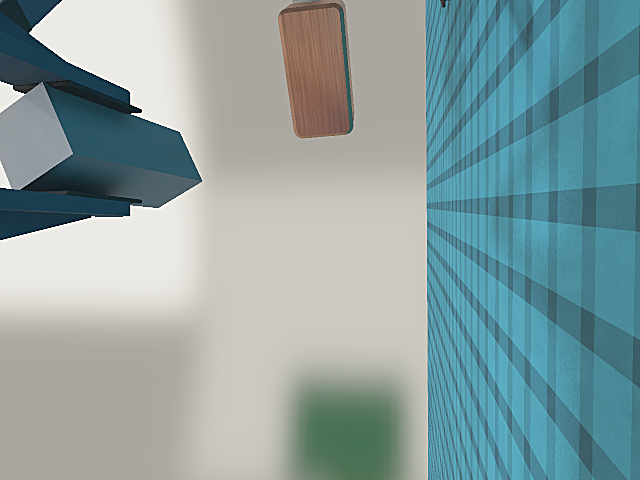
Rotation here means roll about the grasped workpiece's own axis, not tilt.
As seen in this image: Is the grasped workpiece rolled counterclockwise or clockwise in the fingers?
Counterclockwise
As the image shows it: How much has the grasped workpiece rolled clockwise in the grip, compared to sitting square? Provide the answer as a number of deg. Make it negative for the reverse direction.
-27
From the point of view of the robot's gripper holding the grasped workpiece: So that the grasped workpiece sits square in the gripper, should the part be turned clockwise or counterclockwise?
Clockwise
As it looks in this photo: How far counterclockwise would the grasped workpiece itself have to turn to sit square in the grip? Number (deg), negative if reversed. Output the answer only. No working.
-27
